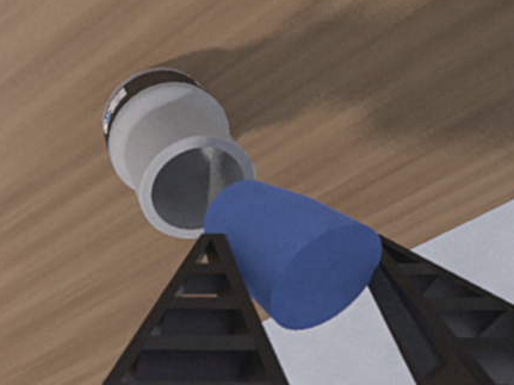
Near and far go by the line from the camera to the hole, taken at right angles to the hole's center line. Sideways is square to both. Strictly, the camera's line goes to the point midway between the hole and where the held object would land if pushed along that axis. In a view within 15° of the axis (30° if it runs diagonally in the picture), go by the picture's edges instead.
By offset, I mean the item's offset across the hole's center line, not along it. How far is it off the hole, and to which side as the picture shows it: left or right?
4.3 mm to the right
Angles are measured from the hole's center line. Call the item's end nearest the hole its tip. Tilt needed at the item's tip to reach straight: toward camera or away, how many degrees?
Away, 12°
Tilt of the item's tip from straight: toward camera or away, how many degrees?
Toward, 12°
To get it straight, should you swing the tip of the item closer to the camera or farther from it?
farther
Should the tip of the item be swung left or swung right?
It should be swung right.
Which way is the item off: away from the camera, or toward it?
away
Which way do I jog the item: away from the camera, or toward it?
toward
